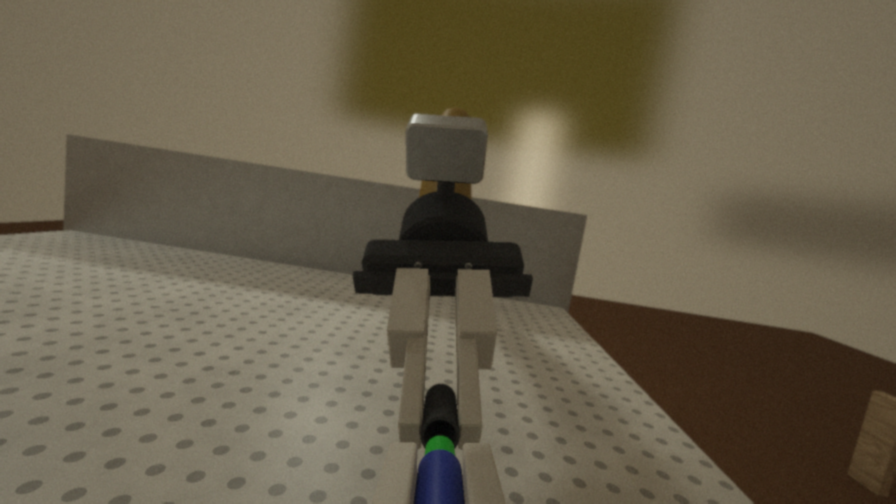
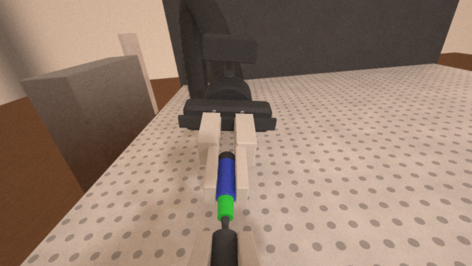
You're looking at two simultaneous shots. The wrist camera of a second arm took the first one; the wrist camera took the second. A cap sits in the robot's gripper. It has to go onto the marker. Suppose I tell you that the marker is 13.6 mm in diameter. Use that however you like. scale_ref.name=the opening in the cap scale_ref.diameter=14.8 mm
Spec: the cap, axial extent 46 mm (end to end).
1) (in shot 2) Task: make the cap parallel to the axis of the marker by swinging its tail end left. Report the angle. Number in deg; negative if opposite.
0

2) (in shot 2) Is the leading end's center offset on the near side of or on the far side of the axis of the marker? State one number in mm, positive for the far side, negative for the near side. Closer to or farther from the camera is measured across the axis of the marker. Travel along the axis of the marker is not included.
-0.4

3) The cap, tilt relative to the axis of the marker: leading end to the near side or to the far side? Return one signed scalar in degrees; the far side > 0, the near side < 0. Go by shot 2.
1

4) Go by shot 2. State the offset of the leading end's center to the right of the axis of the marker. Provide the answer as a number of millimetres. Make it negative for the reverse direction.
0.0
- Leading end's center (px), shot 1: (440, 436)
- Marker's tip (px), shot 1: (440, 439)
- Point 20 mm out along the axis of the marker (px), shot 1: (440, 421)
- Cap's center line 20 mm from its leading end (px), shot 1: (440, 417)
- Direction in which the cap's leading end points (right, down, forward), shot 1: [0.02, -0.03, -1.00]
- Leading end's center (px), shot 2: (224, 234)
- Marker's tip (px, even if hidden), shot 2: (224, 232)
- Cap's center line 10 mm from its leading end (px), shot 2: (224, 249)
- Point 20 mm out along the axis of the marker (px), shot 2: (224, 263)
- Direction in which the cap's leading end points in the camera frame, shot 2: [-0.02, -0.59, 0.81]
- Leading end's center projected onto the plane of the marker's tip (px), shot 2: (225, 232)
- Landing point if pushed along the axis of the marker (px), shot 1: (440, 438)

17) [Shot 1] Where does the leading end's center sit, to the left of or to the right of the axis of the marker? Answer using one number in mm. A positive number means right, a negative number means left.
0.0
